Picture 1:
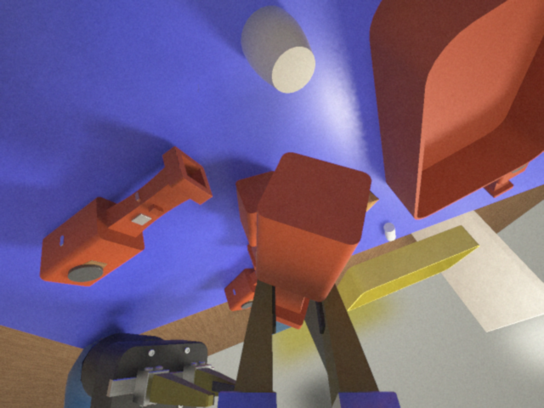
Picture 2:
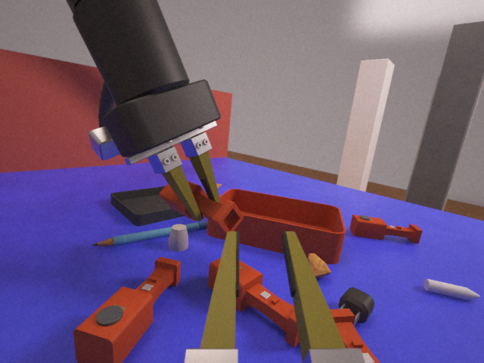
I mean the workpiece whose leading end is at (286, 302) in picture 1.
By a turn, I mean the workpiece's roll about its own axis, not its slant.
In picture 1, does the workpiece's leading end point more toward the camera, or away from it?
away
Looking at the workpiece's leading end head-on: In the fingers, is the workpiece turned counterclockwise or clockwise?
counterclockwise
